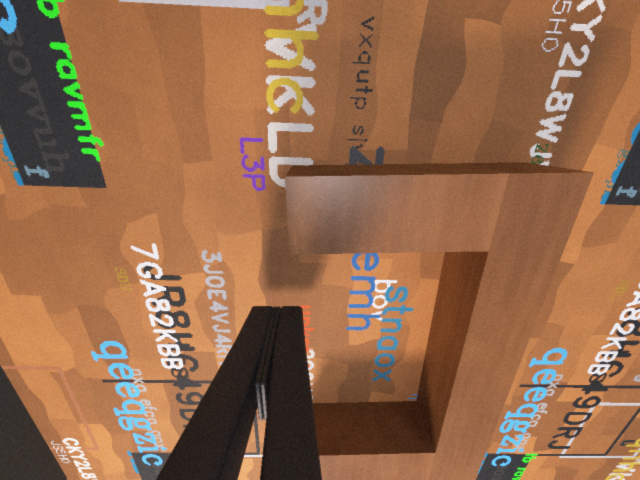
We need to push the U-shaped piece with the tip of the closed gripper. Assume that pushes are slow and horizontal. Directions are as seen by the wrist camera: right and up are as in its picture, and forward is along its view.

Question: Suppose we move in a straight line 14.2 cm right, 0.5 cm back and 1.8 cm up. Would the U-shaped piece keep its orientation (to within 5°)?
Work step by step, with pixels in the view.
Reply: The push goes from [277, 321] to [601, 282].
In the view, it goes mostly right.
The center of mass is at [425, 347].
The push's line passes above the center of mass.
Pushing right, above the center of mass, turns it clockwise.
Answer: No

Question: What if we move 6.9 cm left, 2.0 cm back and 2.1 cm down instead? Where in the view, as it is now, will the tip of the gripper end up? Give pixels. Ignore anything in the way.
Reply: [86, 393]
